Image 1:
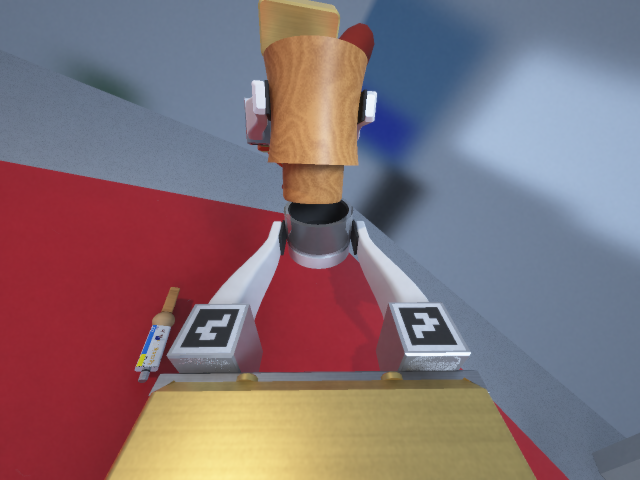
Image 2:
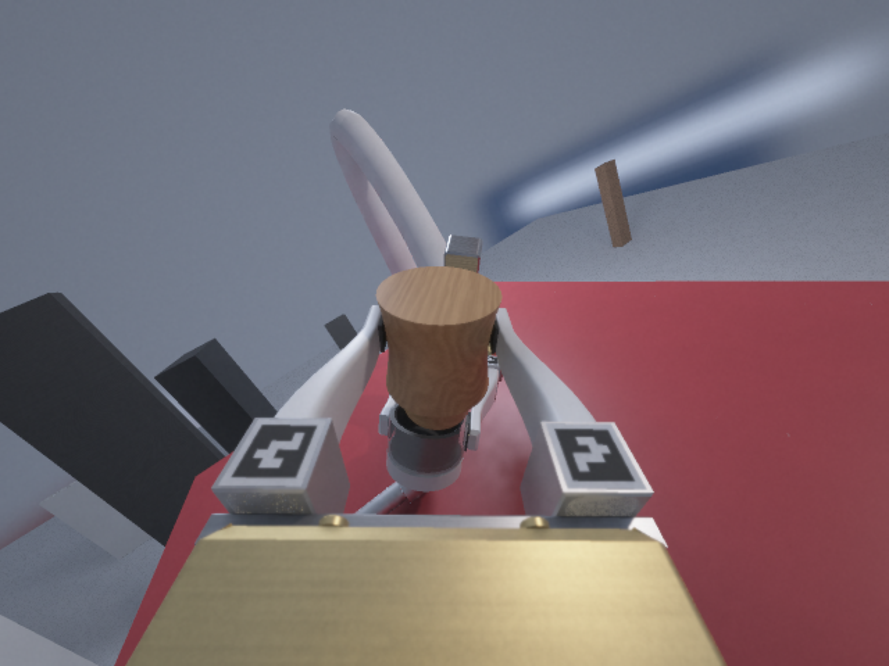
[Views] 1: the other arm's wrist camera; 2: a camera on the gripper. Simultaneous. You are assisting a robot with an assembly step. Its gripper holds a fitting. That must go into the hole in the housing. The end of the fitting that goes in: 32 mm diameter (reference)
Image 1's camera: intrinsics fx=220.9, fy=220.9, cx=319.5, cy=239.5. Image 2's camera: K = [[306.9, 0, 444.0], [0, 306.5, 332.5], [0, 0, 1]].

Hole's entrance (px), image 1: (318, 208)
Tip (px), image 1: (312, 199)
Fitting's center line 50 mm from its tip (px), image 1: (315, 93)
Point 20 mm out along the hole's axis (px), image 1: (318, 173)
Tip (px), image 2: (437, 404)
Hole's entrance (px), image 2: (429, 414)
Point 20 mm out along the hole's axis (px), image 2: (433, 377)
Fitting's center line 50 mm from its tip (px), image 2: (438, 317)
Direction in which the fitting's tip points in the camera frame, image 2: [-0.03, 0.82, 0.57]
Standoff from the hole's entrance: 6 mm
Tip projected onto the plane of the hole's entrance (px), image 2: (435, 414)
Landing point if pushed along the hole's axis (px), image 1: (312, 208)
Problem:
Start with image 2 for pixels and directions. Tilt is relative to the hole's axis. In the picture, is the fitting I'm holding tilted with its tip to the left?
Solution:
No
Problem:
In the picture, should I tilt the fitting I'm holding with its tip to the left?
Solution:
Yes
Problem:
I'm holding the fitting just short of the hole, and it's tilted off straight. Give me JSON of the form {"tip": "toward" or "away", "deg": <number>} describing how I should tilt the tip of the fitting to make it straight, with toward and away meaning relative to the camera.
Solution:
{"tip": "toward", "deg": 18}
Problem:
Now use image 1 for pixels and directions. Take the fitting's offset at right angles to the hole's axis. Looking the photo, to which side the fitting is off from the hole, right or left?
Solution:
Left
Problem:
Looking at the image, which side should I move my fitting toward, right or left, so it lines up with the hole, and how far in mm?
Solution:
Right, 3 mm
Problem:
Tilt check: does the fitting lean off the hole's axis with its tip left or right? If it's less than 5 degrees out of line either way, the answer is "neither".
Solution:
neither
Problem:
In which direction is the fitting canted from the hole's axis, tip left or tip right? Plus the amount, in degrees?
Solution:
Left, 2 degrees
